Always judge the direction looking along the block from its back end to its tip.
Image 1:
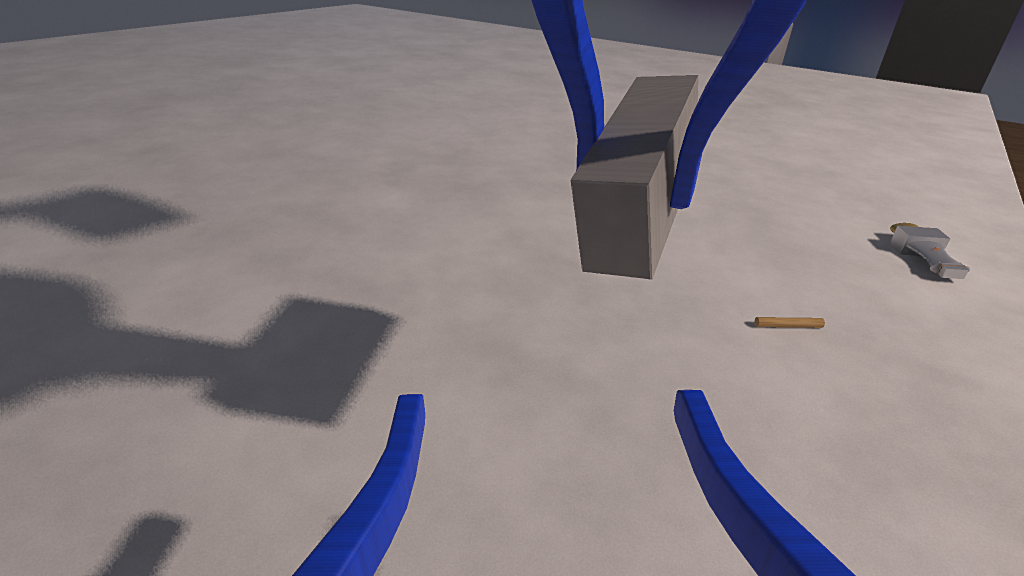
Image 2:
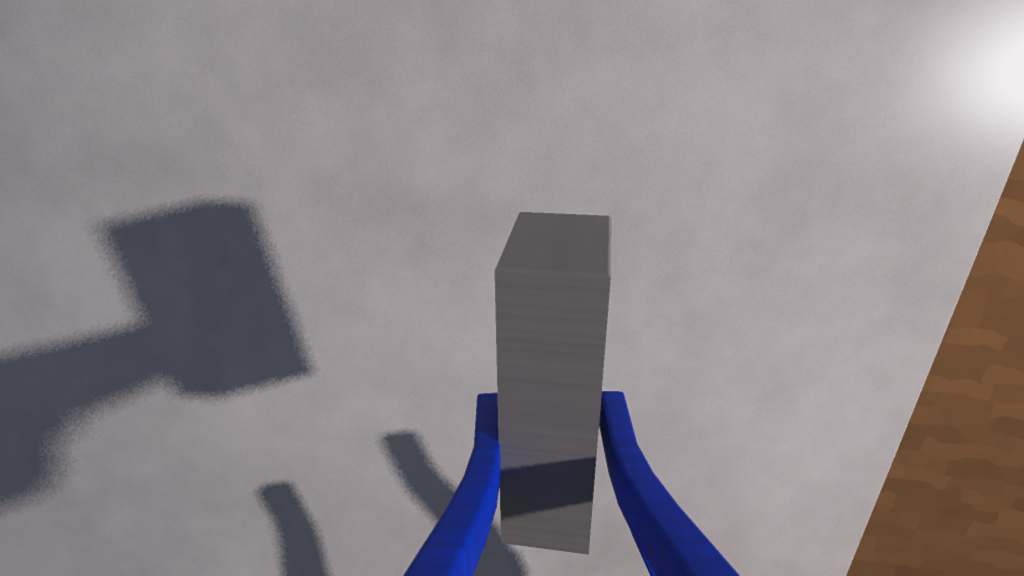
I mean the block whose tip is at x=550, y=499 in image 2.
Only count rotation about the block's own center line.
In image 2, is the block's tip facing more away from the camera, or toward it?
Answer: away
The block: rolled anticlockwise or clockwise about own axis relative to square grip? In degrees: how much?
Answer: clockwise, 9 degrees
